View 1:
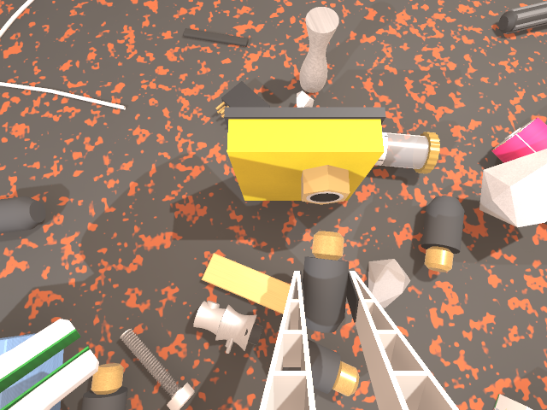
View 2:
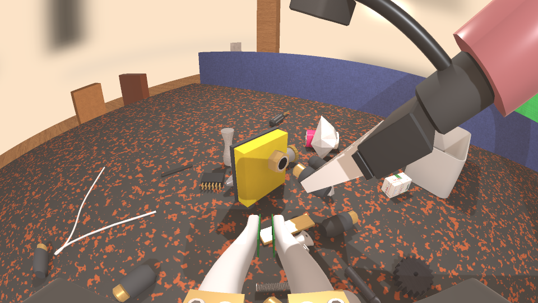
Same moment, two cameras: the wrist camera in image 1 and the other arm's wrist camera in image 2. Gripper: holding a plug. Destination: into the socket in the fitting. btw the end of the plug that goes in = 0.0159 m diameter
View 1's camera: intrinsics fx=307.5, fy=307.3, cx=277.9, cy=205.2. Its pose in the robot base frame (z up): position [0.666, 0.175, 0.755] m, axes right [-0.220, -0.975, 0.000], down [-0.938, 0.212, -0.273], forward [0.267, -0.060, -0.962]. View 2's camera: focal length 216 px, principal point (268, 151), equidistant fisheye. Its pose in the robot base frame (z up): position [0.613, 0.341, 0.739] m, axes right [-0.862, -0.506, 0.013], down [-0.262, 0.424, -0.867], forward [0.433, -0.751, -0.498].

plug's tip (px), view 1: (329, 232)
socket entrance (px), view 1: (324, 197)
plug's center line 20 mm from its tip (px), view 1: (325, 270)
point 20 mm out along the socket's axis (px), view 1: (326, 233)
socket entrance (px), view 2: (282, 163)
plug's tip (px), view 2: (296, 168)
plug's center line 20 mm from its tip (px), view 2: (308, 177)
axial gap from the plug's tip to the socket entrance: 20 mm
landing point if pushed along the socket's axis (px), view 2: (283, 161)
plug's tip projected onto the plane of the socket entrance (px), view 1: (327, 196)
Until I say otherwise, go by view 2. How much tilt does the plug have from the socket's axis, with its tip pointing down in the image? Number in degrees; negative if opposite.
-10
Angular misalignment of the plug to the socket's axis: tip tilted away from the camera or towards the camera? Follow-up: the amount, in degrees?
0°
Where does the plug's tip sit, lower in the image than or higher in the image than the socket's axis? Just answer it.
higher
